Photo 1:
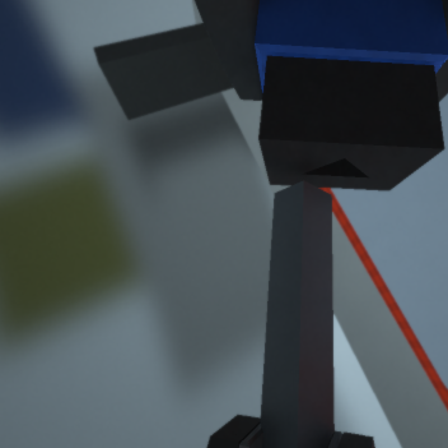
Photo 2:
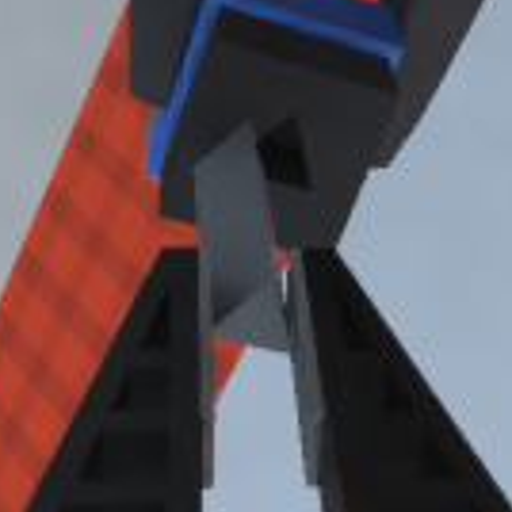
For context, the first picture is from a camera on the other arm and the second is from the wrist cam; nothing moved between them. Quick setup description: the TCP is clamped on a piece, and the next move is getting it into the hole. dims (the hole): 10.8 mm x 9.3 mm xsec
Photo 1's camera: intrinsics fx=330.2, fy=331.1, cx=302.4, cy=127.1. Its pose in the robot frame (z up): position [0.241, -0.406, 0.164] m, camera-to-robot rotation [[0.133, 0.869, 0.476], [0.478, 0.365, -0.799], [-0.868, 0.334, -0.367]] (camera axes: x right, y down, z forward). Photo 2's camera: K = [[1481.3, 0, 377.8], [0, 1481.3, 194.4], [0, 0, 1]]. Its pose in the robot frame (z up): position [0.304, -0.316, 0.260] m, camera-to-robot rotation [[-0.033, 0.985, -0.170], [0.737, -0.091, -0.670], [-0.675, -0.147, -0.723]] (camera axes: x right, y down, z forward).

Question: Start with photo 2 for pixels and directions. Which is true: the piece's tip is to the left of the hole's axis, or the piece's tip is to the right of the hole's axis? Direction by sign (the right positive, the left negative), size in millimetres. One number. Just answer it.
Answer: -4.7
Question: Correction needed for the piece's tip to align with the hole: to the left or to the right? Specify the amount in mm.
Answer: Right, 4.7 mm
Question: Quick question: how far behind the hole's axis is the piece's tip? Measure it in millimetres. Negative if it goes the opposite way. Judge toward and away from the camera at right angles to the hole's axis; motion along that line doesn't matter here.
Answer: -1.9
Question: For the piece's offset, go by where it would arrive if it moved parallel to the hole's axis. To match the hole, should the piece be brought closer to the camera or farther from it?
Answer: Farther
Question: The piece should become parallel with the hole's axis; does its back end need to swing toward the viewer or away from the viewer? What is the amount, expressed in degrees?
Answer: Away, 1°
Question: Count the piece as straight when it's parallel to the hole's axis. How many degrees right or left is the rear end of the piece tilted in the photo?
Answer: 2° right.
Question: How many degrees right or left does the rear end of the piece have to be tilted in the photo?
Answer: 2° left.
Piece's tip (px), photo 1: (303, 189)
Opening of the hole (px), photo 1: (338, 170)
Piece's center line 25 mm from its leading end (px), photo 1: (297, 408)
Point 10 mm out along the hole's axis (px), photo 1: (338, 242)
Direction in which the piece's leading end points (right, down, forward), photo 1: [0.03, -0.91, 0.42]
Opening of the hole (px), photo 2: (277, 157)
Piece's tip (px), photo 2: (236, 157)
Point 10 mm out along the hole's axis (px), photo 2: (282, 197)
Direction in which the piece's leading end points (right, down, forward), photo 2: [-0.14, -0.45, 0.88]
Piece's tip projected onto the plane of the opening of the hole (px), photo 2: (236, 145)
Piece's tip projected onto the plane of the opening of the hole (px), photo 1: (304, 169)
